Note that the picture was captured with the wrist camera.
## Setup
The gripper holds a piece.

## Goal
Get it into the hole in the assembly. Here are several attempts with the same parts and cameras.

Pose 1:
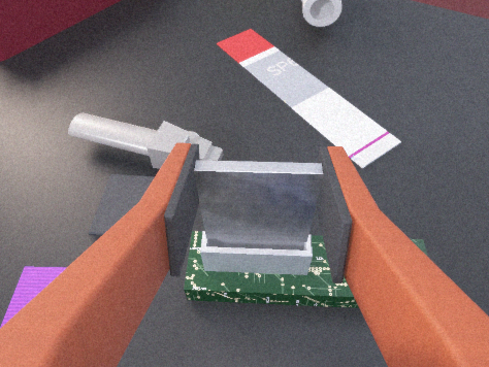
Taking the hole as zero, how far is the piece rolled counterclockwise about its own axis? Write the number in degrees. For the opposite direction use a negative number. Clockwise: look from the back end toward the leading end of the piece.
0
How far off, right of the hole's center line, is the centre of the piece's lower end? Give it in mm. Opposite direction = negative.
0.0
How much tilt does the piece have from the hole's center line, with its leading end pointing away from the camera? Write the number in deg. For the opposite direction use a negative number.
0
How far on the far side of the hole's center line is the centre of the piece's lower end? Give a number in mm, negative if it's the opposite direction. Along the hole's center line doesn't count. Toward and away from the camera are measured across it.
0.2
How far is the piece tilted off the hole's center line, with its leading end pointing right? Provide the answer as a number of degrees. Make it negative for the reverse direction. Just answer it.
0
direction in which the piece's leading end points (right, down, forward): [0.03, 0.64, 0.77]

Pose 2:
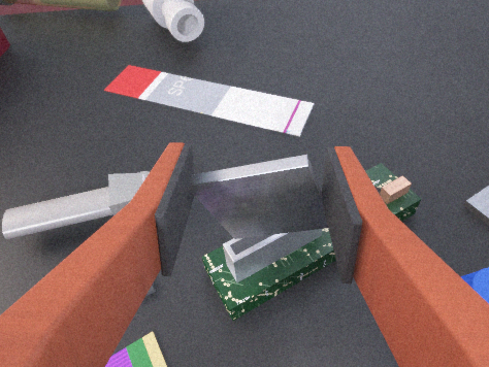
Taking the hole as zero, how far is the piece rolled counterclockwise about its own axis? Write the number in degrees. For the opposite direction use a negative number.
-32
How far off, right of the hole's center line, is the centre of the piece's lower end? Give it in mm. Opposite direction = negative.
2.3
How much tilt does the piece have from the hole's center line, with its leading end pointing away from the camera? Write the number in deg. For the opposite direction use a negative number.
8
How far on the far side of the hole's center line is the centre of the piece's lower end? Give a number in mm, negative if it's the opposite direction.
-4.0
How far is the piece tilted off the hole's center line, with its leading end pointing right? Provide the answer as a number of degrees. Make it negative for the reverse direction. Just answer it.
15
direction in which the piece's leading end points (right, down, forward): [0.35, 0.55, 0.76]
